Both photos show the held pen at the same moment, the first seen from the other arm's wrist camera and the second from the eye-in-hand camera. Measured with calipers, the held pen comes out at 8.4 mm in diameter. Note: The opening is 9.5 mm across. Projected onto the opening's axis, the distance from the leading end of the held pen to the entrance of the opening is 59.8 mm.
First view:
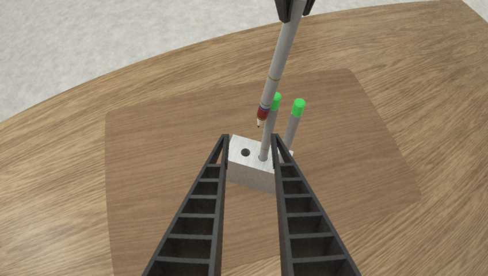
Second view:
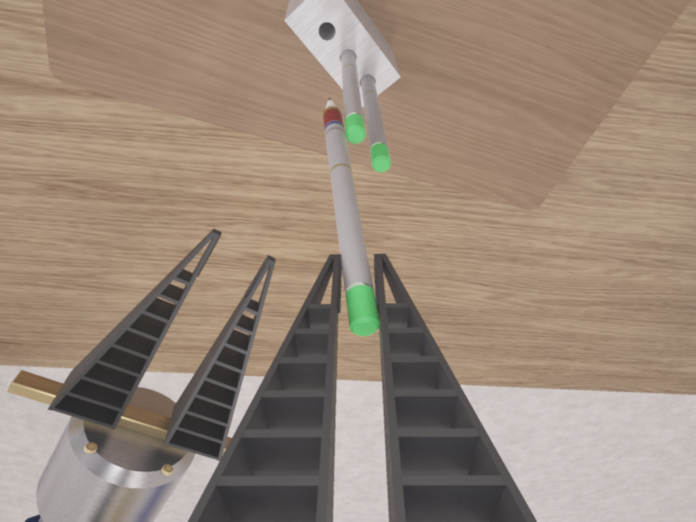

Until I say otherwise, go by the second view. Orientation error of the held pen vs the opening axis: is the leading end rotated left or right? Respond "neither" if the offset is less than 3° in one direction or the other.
Left
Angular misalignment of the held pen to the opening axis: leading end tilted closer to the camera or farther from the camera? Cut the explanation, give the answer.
Closer
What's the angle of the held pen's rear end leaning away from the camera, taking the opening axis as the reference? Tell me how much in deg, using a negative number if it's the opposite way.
4
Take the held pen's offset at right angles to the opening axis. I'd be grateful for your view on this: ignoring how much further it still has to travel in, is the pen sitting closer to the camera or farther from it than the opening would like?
farther
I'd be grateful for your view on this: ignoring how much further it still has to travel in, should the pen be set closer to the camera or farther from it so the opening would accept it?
closer
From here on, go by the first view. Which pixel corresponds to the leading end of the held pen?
(258, 127)
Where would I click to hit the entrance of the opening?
(245, 152)
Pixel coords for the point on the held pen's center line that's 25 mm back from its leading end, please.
(264, 108)
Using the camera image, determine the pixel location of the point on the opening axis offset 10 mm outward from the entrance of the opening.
(246, 147)
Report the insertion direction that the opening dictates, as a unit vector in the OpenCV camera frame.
[-0.04, 0.53, 0.85]
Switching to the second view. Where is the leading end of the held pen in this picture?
(329, 98)
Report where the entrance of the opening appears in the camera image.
(327, 31)
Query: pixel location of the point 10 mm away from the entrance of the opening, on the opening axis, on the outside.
(327, 37)
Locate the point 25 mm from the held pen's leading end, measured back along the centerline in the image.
(333, 125)
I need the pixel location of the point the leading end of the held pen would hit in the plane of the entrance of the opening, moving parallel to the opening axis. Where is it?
(329, 55)
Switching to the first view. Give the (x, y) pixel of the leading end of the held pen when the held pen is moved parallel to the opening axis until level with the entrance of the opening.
(253, 161)
